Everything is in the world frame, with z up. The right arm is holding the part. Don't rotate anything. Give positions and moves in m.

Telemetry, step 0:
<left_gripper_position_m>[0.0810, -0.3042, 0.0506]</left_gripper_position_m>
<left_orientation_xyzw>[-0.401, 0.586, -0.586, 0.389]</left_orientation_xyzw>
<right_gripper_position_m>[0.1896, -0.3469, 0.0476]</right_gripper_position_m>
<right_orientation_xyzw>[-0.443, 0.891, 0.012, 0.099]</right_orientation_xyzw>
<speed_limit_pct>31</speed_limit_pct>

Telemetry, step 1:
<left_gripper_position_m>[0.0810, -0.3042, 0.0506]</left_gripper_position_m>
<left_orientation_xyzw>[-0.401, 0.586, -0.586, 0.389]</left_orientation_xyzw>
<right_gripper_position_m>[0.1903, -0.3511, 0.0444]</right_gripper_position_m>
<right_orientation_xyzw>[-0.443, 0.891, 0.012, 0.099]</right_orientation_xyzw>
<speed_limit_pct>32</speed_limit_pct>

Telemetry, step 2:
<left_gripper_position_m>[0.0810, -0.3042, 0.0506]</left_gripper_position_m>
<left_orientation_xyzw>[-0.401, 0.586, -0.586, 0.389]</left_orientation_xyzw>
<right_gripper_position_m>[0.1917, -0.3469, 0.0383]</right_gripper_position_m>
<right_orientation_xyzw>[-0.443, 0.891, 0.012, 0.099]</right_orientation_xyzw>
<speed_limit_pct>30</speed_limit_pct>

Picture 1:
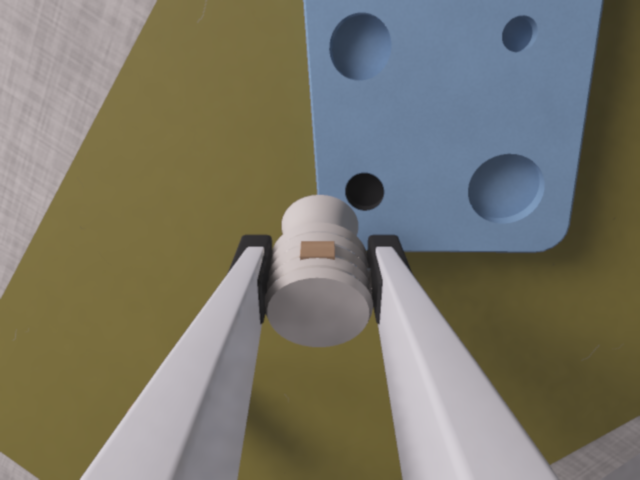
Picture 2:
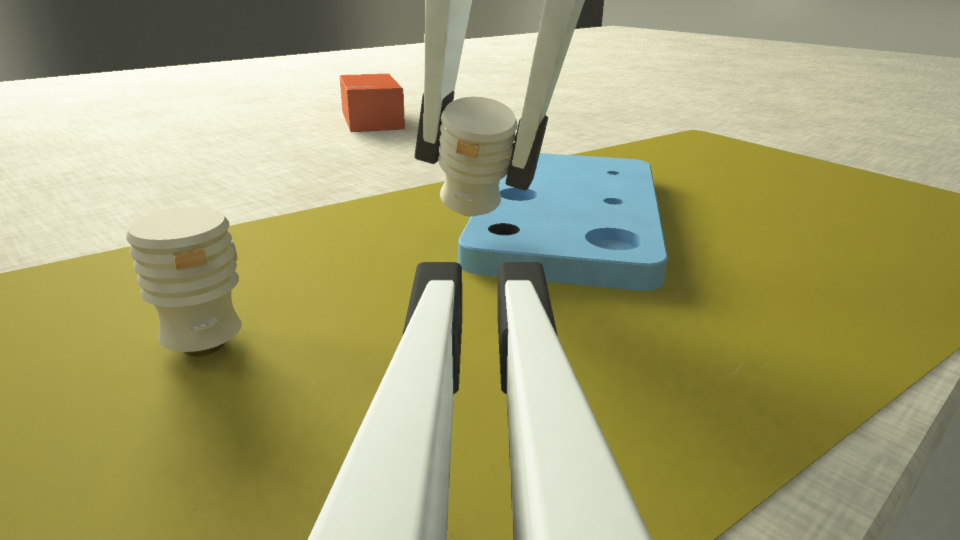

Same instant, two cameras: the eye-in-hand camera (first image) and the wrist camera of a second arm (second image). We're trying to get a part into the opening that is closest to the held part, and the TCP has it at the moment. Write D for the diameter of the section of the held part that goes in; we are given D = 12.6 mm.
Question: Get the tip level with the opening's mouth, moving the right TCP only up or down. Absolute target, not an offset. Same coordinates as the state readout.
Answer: [0.1917, -0.3469, 0.0279]
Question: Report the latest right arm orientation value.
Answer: [-0.443, 0.891, 0.012, 0.099]
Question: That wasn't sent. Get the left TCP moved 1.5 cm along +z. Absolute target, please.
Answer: [0.0810, -0.3042, 0.0656]
